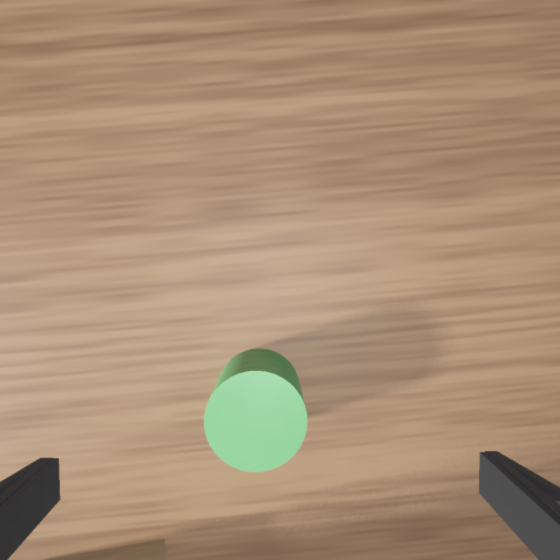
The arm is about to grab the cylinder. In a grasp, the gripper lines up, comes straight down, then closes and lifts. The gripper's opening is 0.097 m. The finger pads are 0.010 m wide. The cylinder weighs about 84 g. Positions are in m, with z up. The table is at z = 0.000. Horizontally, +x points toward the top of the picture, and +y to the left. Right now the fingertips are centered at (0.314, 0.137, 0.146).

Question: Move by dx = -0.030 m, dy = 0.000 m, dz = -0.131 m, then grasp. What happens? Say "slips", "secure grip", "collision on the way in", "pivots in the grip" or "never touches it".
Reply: secure grip

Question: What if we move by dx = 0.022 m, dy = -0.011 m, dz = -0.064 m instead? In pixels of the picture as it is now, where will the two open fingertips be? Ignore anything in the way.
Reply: (173, 332) and (421, 330)

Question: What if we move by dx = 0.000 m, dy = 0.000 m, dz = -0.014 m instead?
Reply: (87, 449) and (452, 444)
